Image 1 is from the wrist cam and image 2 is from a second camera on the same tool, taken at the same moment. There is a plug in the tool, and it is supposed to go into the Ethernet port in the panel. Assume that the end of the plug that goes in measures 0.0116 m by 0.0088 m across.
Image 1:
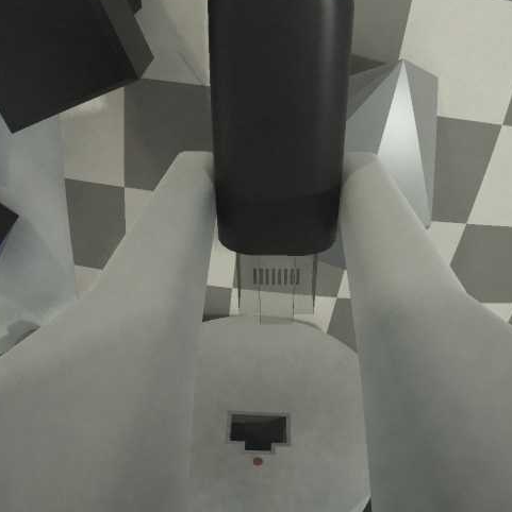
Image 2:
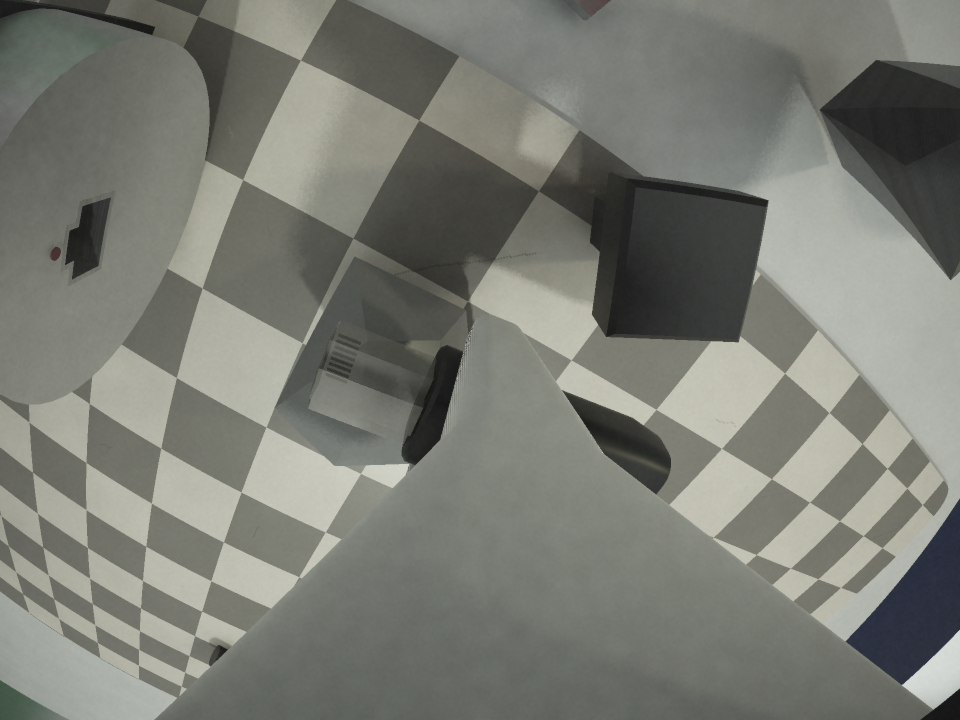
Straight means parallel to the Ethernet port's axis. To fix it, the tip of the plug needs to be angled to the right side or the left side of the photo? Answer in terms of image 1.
It needs to be angled to the left side.

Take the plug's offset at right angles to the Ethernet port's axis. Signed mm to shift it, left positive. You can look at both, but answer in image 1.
1.2 mm

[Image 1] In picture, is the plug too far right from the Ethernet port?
Yes

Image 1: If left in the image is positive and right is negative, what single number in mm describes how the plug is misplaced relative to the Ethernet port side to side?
-1.2 mm

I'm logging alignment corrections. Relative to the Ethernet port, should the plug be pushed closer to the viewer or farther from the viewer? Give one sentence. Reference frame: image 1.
It should be pushed farther from the viewer.
